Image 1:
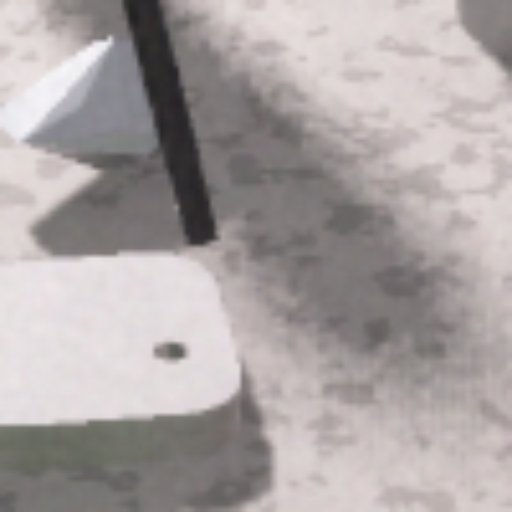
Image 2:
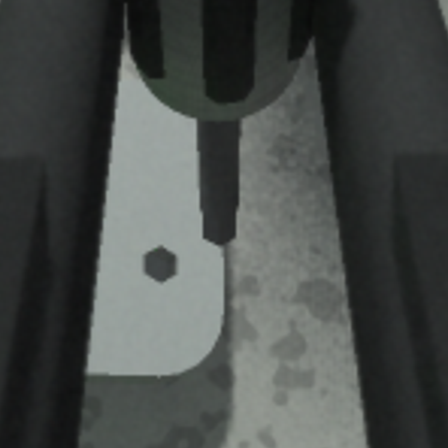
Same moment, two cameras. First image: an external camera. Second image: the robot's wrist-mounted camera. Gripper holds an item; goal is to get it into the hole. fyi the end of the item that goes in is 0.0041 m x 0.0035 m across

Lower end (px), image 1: (202, 238)
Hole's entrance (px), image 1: (170, 351)
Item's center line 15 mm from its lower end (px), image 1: (173, 123)
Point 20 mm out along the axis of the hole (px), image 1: (170, 199)
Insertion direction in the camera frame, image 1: [0.01, 0.87, 0.49]
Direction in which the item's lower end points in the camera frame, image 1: [0.23, 0.86, 0.46]
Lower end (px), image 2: (219, 229)
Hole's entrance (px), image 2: (160, 264)
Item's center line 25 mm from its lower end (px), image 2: (218, 162)
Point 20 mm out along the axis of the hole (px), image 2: (197, 226)
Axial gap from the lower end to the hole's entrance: 13.8 mm
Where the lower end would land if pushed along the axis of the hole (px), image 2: (193, 255)
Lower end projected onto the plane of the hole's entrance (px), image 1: (202, 343)

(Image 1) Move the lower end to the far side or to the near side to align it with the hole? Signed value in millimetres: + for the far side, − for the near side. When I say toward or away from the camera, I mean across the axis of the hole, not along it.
-1.7

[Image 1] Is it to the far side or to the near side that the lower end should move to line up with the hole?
Near side

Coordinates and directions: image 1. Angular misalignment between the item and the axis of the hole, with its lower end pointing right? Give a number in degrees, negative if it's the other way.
13

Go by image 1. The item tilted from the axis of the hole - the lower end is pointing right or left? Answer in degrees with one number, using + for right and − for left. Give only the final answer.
13

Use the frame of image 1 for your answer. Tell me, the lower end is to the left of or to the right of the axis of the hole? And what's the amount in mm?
Right, 3.6 mm
